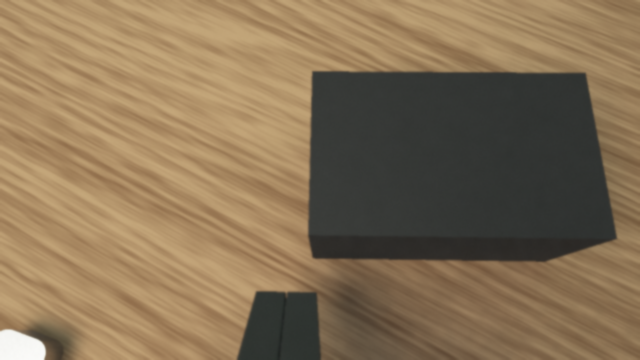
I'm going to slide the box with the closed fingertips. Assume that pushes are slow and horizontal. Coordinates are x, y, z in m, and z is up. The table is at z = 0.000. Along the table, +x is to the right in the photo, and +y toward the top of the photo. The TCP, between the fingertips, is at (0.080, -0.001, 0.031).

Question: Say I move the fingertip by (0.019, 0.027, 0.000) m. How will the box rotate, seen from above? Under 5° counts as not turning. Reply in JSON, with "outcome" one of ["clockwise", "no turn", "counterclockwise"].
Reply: {"outcome": "clockwise"}
